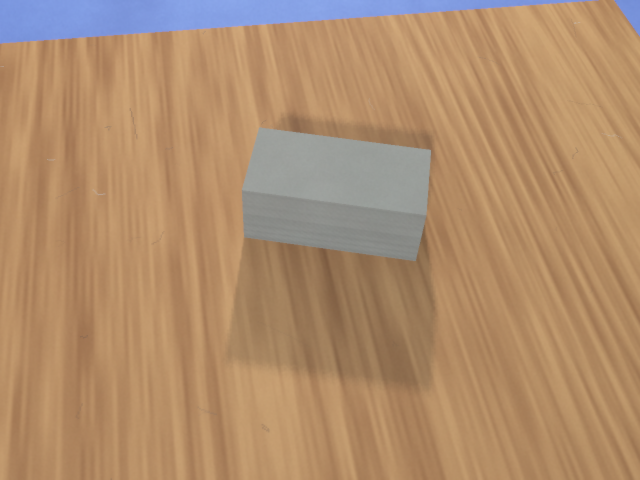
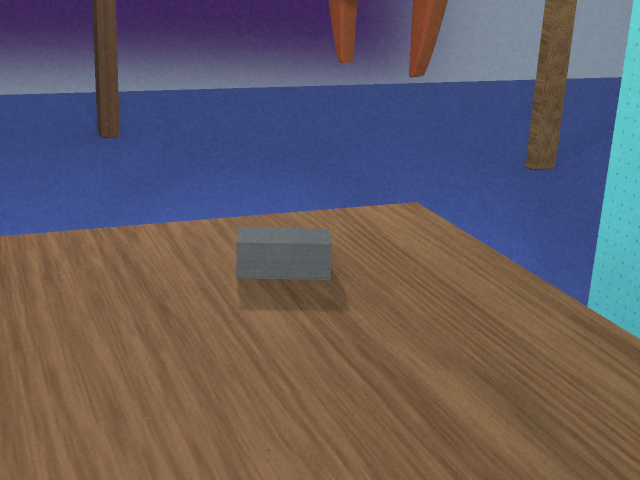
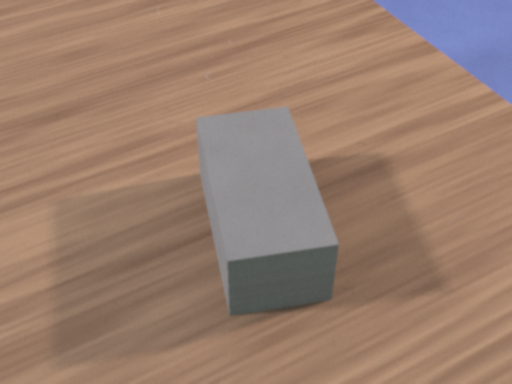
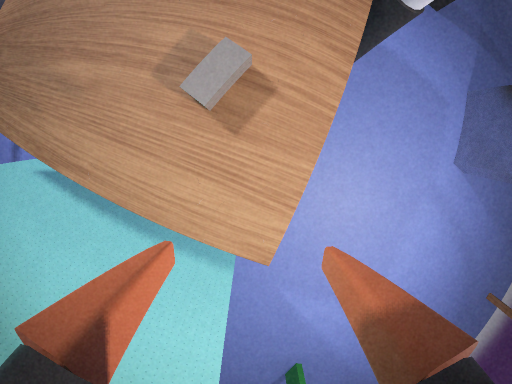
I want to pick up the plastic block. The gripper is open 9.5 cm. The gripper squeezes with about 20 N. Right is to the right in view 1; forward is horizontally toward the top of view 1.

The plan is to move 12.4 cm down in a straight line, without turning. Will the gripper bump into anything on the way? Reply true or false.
false
